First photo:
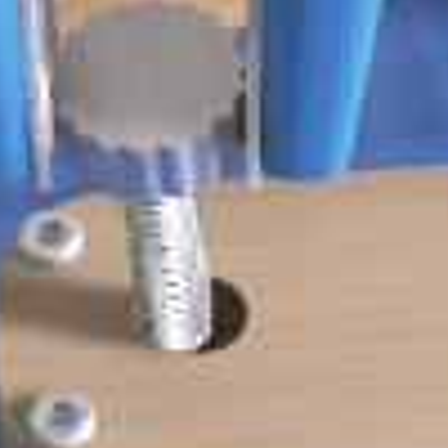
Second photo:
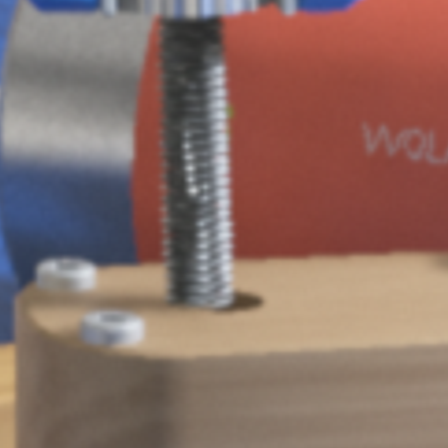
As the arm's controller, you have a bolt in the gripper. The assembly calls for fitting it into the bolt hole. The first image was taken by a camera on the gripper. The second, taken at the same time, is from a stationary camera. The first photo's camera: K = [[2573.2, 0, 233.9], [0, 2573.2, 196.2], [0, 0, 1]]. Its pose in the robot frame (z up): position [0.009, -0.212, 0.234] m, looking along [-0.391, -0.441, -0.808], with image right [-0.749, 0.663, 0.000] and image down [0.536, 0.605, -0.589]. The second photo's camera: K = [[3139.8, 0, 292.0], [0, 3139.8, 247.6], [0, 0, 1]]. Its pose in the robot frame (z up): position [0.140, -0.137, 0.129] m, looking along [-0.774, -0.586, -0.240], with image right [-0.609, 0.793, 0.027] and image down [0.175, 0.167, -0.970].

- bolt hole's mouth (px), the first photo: (202, 314)
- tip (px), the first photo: (175, 323)
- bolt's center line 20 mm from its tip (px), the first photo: (158, 173)
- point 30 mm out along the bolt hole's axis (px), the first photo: (197, 84)
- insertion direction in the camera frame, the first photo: [0.00, 0.59, 0.81]
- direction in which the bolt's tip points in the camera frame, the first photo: [0.05, 0.60, 0.80]
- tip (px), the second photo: (198, 301)
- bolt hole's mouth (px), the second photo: (220, 300)
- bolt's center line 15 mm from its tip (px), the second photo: (193, 130)
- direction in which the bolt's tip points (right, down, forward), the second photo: [0.02, 0.97, 0.23]
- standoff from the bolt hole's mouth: 0 mm
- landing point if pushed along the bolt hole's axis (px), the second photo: (198, 304)
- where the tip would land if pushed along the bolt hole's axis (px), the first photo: (175, 325)
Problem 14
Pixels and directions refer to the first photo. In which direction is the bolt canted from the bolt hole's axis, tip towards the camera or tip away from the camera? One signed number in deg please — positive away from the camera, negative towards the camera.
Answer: -1
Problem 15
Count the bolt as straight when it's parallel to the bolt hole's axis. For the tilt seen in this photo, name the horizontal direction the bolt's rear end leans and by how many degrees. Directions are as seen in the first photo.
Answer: Left, 3°
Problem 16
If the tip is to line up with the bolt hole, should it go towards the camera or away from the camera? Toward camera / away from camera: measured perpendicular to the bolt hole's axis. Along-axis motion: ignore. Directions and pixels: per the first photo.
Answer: away
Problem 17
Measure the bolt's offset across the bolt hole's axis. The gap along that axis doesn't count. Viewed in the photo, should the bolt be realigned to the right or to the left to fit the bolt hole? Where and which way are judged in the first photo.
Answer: Right
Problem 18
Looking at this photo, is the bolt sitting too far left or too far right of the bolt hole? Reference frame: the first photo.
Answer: It's sitting too far left.
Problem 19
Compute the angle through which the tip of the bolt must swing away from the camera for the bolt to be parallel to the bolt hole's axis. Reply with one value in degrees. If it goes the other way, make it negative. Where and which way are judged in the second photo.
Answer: 0
